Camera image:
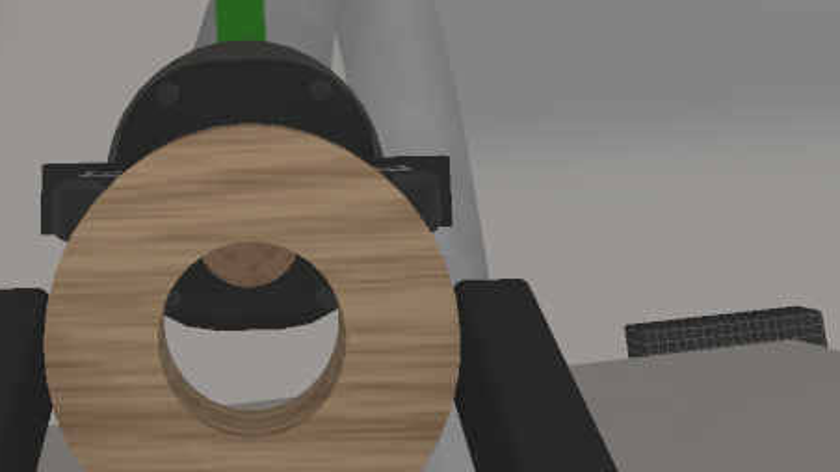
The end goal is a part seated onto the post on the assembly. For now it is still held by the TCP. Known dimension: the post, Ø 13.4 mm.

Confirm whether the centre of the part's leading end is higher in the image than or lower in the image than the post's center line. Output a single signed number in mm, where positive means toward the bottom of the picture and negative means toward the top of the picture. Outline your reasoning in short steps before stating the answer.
Leading end at [251, 318], post at [248, 232]
Gap along the axis ≈ 28.6 mm
Pushed straight on, it lands at [249, 272]
Its miss has a component of 39.9 px toward the bottom of the picture
Scale that way ≈ 8.18 px/mm
Offset = 39.9 / 8.18 = 4.9 mm
Answer: 4.9
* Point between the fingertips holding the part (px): [251, 339]
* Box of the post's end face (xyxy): [196, 178, 300, 286]
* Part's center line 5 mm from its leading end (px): [251, 331]
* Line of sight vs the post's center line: 7°
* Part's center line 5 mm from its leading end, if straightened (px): [251, 329]
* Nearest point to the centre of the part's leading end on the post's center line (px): [250, 267]
